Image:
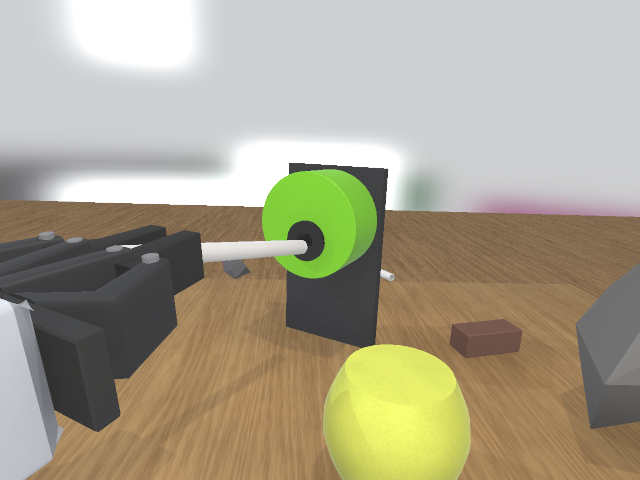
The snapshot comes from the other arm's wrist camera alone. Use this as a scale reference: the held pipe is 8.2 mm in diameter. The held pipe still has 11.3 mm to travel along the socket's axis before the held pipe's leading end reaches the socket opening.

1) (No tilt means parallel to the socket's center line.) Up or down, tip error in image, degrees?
Down 10°
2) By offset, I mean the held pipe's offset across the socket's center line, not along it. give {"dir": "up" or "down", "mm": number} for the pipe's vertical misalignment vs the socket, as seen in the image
{"dir": "down", "mm": 2}
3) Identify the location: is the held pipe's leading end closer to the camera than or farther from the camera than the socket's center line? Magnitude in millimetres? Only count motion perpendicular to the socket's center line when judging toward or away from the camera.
closer, 4 mm
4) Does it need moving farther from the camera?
Yes.
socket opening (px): [304, 241]
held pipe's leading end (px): [301, 246]
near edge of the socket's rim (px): [311, 238]
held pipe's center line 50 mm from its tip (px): [242, 250]
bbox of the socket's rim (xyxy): [297, 232, 311, 249]
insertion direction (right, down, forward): [0.47, -0.19, 0.86]
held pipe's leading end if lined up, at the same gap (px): [294, 245]
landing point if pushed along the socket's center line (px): [311, 243]
